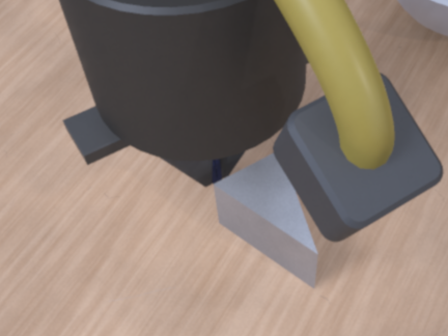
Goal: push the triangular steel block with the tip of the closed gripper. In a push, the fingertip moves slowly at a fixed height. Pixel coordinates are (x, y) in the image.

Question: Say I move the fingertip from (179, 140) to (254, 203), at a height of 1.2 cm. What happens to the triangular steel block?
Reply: It slides along with almost no turn.
